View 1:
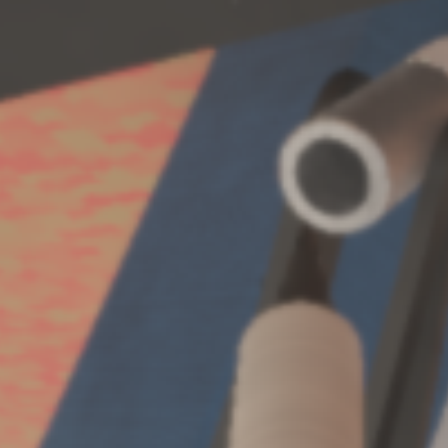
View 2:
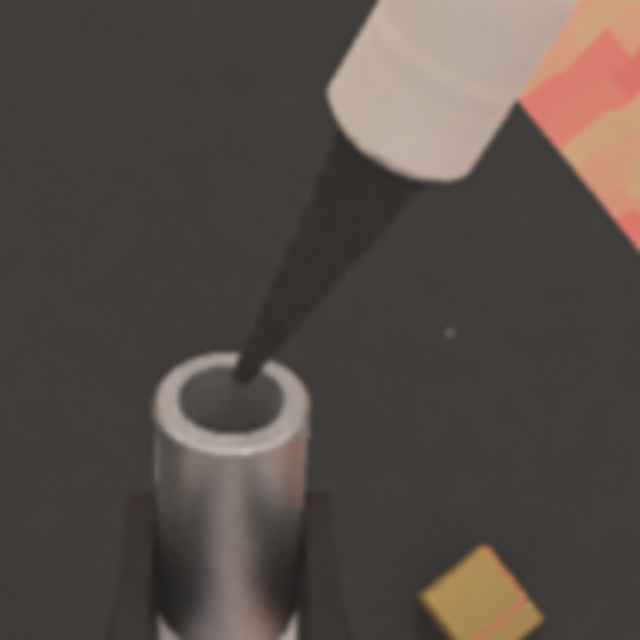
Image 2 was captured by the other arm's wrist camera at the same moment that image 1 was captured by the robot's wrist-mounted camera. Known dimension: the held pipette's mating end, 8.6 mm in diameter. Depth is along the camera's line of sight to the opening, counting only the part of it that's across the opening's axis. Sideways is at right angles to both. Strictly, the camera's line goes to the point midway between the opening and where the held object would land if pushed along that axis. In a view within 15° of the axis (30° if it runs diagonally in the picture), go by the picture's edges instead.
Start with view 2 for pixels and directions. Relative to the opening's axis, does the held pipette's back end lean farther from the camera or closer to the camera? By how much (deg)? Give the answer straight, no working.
Closer, 1°

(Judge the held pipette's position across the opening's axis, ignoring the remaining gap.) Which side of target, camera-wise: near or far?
Near.

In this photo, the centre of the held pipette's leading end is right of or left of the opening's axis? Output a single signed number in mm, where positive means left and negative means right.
-1
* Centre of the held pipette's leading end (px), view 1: (306, 231)
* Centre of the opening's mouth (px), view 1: (332, 177)
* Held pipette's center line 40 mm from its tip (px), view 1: (297, 428)
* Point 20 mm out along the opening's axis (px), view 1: (251, 234)
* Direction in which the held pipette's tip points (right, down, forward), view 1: [0.02, -0.37, 0.93]
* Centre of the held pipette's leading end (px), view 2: (240, 377)
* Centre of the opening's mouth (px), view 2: (231, 398)
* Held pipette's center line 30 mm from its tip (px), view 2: (421, 93)
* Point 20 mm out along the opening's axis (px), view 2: (234, 208)
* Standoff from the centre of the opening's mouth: 6 mm
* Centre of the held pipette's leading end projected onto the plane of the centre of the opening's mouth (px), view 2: (239, 432)
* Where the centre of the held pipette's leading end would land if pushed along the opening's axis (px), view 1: (330, 214)

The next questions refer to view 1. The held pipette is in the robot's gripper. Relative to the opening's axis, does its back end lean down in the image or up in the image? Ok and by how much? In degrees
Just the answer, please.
Down, 20°

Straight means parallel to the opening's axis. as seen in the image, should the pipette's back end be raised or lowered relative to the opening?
it should be raised.

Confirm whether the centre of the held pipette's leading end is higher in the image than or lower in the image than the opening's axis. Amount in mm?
Lower, 3 mm

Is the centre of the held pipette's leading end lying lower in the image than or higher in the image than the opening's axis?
Lower
